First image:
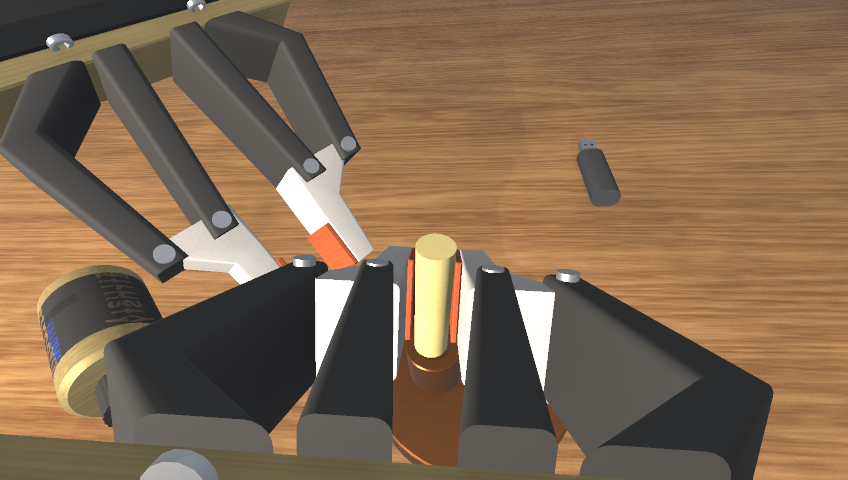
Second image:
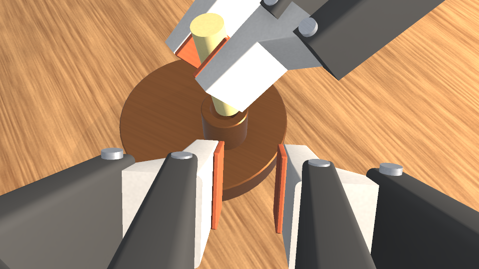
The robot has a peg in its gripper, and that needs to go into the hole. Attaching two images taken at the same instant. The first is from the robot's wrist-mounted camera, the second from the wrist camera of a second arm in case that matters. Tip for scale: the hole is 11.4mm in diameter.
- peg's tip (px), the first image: (430, 343)
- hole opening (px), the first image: (434, 343)
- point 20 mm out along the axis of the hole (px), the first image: (430, 307)
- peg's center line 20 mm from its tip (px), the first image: (433, 299)
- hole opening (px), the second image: (224, 107)
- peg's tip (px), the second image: (228, 105)
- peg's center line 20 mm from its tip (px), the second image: (218, 69)
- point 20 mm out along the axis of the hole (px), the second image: (223, 72)
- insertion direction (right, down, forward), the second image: [-0.02, 0.54, 0.84]
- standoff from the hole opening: 1.9 mm
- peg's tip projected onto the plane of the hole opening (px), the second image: (228, 108)
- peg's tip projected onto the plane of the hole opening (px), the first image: (431, 346)

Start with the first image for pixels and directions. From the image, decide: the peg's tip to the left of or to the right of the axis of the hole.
left

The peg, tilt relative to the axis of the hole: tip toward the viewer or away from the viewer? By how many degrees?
7 deg toward

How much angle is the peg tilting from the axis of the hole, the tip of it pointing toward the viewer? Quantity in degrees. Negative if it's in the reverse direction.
7

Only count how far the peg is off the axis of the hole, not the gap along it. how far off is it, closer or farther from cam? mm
closer, 0.9 mm

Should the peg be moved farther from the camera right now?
Yes

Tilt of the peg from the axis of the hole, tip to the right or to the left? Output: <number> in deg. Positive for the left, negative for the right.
6

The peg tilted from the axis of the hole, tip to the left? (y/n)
yes
